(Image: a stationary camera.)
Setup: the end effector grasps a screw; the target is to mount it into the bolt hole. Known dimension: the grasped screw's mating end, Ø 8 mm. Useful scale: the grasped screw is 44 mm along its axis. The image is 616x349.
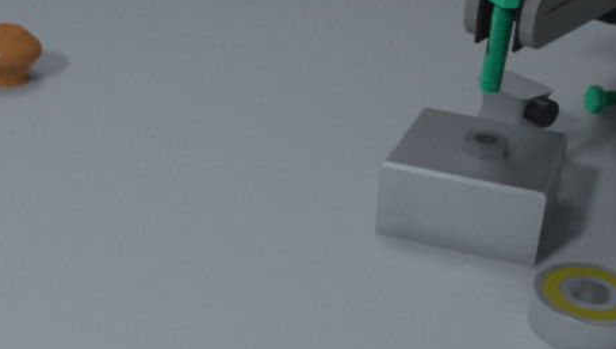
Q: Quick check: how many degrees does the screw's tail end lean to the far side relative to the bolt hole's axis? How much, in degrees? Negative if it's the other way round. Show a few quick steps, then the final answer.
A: If it were straight, the screw would be seen about 70° from end-on
It's seen about 53° from end-on
Its tail end leans 70 - 53 = 17° to the near side, so its tip points to the far side
So: -17
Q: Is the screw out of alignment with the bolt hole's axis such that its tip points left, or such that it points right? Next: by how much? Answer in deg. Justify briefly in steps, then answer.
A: Tip at [489, 87]
30 mm back along its center line: [503, 18]
If it were straight, that would be at [500, 7]
The difference has a component of 4.1 px right
At about 2.88 px/mm, that's 4.1 / 2.88 = 1.4 mm
Its tail end leans asin(1.4 / 30) = 3° that way, so its tip points left
So: 3 degrees left
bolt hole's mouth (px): [486, 138]
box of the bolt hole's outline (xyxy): [473, 133, 498, 144]
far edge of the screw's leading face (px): [490, 81]
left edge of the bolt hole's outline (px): [473, 137]
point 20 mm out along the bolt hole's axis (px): [493, 89]
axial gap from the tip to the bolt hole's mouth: 20.2 mm
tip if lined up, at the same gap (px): [493, 88]
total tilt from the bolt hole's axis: 17 degrees
